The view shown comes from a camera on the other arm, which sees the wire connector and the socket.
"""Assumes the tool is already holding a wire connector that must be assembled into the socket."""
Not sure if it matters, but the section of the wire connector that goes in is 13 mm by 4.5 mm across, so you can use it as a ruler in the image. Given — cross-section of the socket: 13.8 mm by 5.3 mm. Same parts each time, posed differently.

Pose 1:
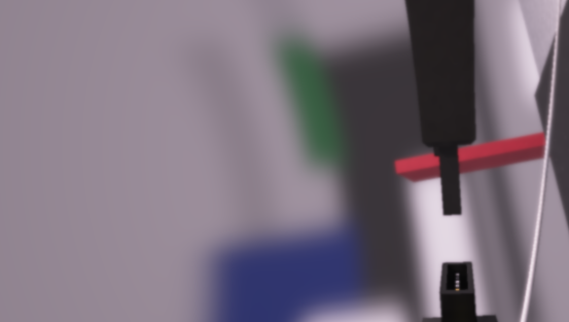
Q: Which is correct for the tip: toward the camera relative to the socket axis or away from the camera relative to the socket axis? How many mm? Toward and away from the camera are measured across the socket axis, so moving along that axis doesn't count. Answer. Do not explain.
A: 0.0 mm
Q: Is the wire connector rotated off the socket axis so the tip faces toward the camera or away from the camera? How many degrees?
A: 0°
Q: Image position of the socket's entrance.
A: (457, 276)

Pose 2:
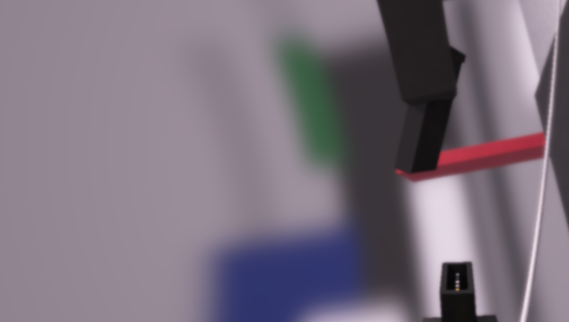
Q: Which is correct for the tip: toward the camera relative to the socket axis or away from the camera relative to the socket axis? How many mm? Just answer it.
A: 2.4 mm toward
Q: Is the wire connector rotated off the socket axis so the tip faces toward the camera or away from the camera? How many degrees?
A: 2° away
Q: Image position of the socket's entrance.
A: (457, 276)

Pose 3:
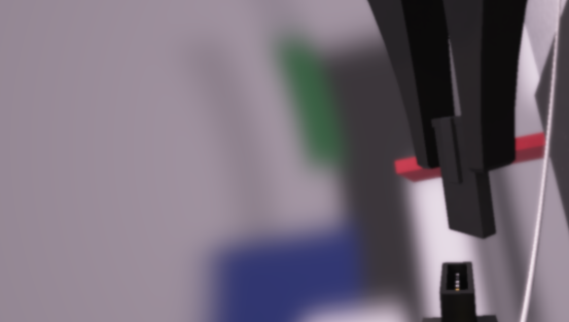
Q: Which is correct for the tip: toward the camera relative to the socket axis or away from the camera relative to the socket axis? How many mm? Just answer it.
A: 1.1 mm away
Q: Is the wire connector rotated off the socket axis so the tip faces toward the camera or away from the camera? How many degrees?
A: 1° toward
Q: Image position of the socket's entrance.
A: (457, 276)

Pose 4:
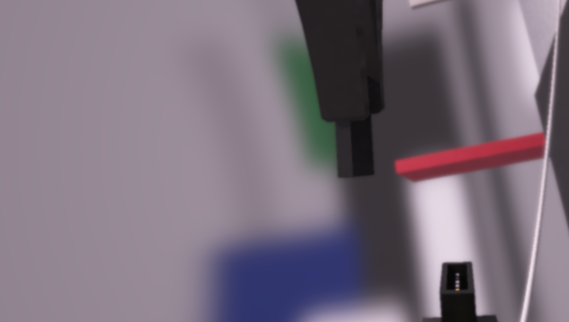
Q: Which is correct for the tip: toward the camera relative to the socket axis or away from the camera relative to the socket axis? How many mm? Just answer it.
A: 13.3 mm away
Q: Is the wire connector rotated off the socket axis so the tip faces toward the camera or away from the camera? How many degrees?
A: 9° toward
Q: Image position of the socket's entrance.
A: (457, 276)

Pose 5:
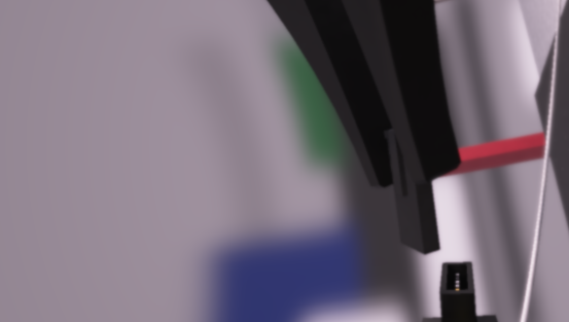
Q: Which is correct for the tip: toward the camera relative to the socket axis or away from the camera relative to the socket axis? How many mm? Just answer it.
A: 2.0 mm toward
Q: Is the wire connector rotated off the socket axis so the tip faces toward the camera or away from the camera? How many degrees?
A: 4° toward
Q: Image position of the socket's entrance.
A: (457, 276)

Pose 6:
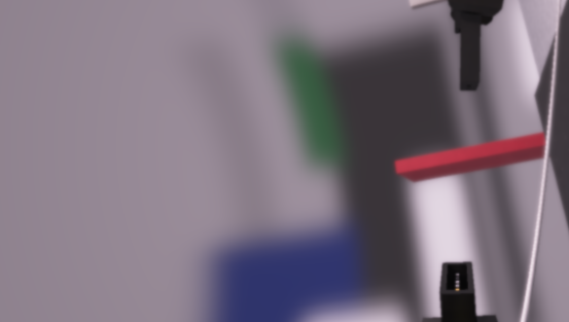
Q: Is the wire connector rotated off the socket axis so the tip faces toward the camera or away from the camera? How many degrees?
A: 5° toward
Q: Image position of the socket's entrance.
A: (457, 276)

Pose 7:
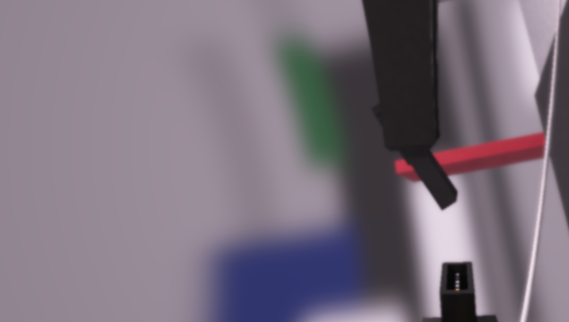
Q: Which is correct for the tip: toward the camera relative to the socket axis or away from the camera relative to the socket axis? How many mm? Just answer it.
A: 1.6 mm away
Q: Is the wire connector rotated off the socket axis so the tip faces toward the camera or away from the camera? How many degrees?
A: 6° toward
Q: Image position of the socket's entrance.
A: (457, 276)
